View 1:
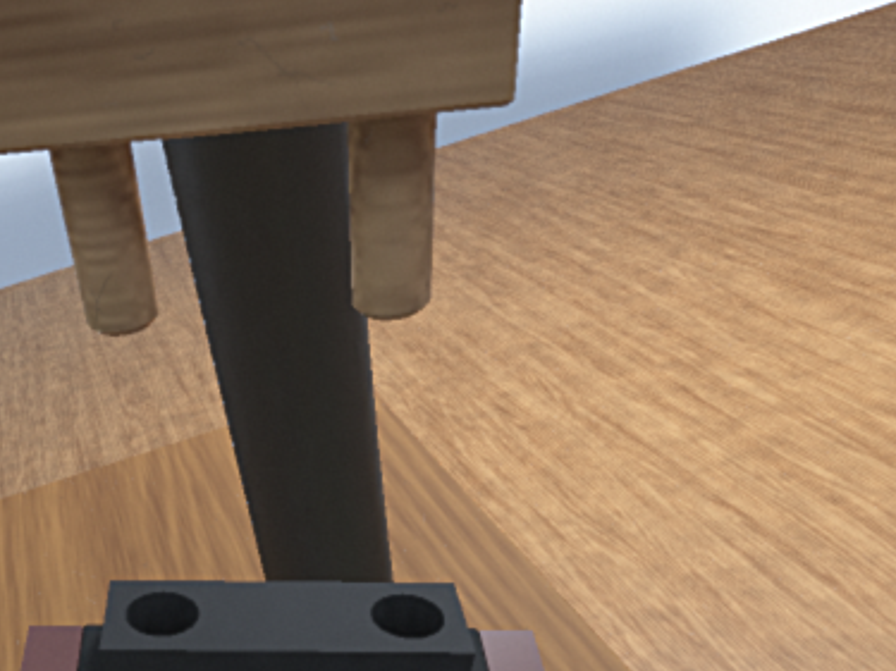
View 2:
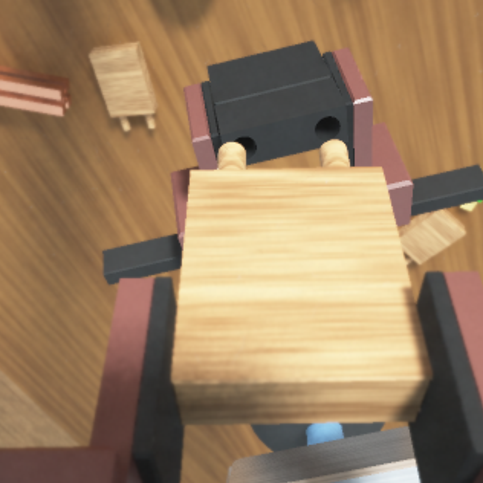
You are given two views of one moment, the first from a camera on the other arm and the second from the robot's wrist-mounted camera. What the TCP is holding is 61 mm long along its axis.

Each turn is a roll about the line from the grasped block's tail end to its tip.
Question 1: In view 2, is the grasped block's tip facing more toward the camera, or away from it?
away

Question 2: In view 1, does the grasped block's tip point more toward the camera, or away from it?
away
